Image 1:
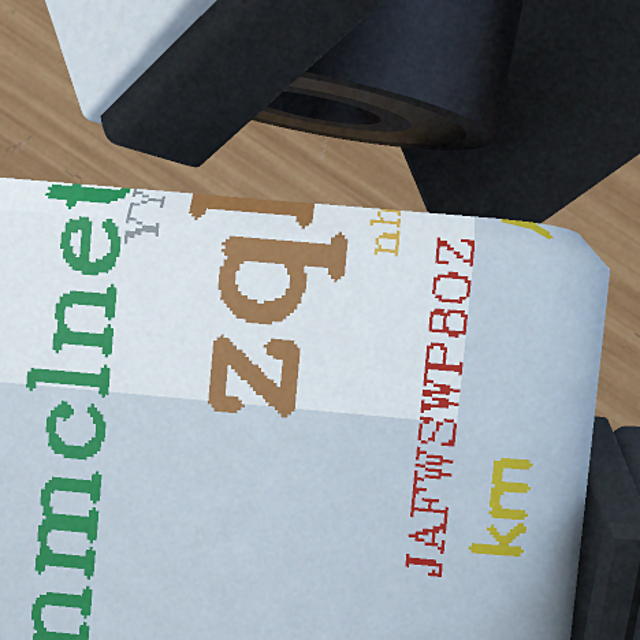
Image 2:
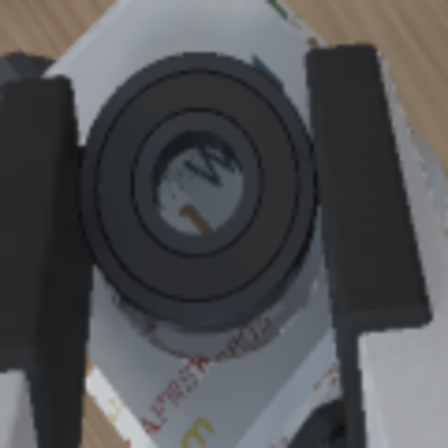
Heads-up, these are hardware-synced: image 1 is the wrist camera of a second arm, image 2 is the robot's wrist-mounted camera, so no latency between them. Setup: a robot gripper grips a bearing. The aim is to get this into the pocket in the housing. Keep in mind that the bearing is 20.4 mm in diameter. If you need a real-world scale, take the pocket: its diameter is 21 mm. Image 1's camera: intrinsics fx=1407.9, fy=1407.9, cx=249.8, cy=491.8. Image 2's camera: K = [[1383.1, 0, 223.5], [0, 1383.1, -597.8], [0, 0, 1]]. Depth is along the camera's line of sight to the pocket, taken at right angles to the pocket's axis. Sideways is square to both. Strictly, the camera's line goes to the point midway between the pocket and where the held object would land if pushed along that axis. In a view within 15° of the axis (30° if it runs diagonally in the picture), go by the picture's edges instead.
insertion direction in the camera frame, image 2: [0.10, 0.70, 0.71]
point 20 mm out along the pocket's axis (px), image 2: x=186, y=151
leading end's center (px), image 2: x=202, y=196
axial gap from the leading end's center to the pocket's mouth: 7 mm
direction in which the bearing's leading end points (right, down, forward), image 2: [0.05, 0.63, 0.78]
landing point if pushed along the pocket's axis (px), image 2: x=210, y=219
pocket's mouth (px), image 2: x=211, y=219

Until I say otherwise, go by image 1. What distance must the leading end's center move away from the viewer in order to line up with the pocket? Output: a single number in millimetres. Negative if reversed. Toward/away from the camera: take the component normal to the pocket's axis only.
0
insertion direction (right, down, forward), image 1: [-0.09, 0.99, 0.08]
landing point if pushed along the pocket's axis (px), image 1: x=300, y=237
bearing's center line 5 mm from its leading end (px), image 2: x=198, y=186

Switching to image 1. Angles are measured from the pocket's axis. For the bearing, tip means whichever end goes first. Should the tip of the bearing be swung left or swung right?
It should be swung right.

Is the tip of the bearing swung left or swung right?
It's swung left.
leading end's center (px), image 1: x=312, y=107

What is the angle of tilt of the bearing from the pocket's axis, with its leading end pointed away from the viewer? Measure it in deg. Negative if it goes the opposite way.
2

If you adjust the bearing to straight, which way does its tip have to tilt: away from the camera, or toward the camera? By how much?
Toward the camera, 2 degrees
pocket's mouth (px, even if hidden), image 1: x=303, y=237
